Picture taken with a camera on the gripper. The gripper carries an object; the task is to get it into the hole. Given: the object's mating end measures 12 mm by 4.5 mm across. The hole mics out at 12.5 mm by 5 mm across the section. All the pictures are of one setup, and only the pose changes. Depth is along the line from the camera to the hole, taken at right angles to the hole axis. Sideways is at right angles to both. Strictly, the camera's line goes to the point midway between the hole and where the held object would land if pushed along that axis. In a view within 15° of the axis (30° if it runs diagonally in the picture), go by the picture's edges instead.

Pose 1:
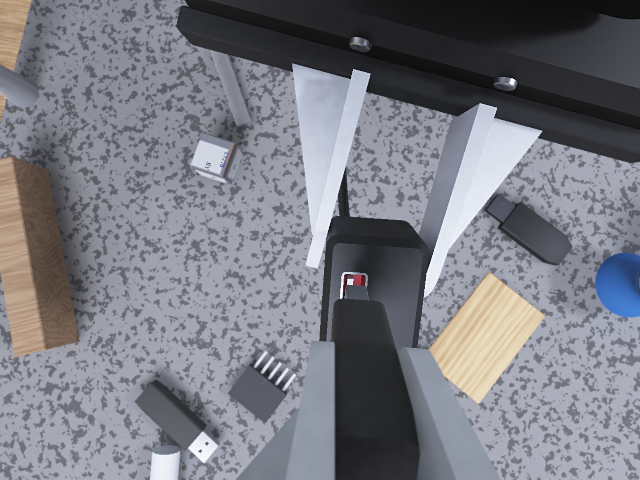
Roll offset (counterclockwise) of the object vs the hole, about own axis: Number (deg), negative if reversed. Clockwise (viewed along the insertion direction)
0
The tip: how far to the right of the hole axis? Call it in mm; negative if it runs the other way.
0
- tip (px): (353,311)
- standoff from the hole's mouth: 6 mm

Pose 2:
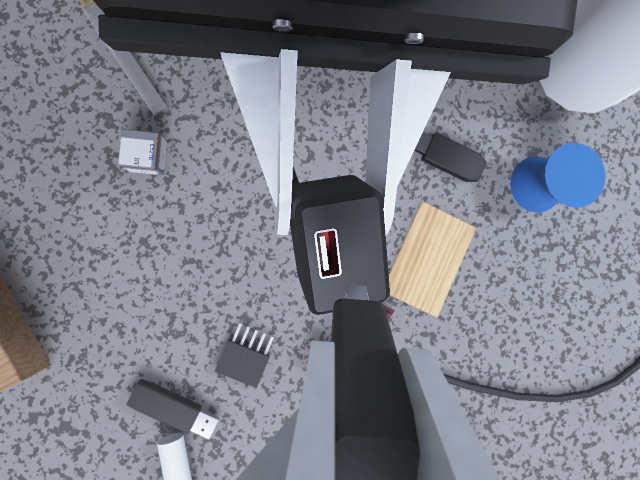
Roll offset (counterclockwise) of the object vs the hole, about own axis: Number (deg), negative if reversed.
-11
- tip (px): (353,311)
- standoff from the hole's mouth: 24 mm

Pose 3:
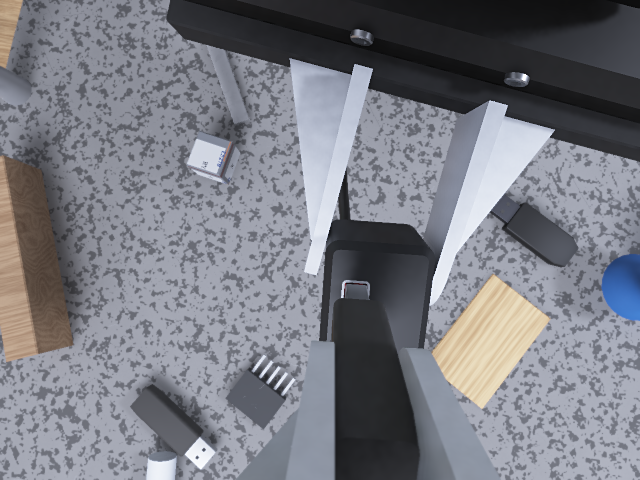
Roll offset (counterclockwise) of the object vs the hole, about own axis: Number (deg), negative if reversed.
0
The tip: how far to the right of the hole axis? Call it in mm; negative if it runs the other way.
0
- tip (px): (354,310)
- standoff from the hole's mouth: 0 mm

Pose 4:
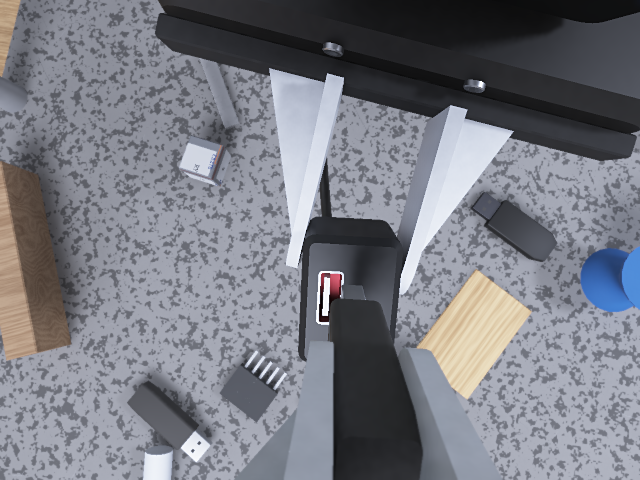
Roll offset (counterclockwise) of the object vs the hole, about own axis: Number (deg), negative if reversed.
-1
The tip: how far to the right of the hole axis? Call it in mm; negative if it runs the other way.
4
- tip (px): (349,310)
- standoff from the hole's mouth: 9 mm

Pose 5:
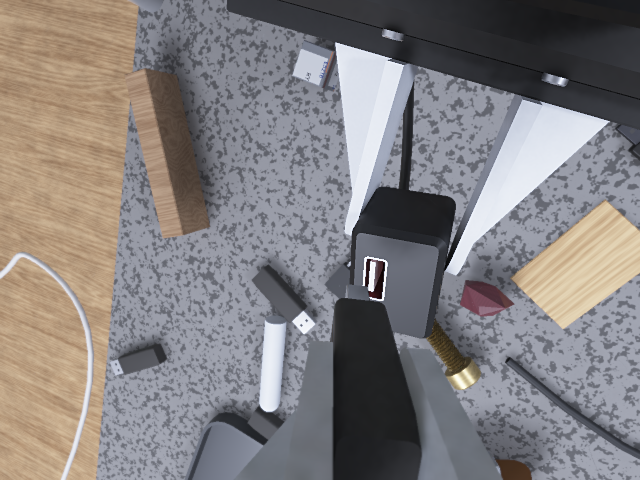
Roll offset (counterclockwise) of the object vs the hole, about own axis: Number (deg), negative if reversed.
-3
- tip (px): (353,311)
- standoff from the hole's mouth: 20 mm
